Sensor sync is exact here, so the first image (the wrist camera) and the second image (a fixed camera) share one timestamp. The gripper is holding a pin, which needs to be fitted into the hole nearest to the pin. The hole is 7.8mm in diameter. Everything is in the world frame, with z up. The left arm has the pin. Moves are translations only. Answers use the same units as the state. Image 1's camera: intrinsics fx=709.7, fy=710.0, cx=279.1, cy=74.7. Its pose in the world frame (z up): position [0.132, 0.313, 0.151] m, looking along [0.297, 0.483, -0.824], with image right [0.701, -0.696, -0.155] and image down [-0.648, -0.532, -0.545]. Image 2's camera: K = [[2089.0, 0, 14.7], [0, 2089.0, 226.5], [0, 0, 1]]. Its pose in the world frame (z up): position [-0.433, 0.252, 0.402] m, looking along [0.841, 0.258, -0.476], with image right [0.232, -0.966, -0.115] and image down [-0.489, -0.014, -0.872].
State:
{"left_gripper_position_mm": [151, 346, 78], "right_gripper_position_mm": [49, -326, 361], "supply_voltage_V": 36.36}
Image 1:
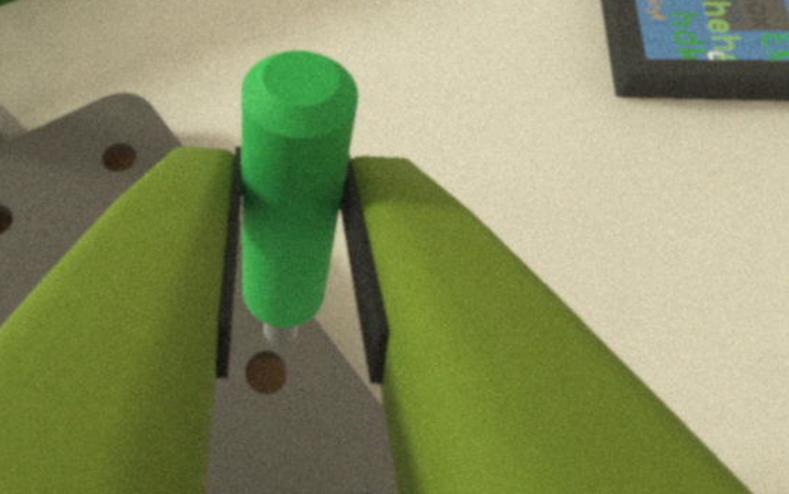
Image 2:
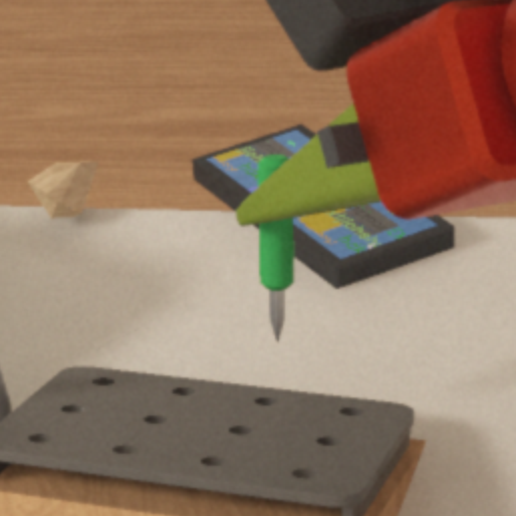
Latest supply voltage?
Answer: 36.36 V

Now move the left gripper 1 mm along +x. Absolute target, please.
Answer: [152, 346, 78]
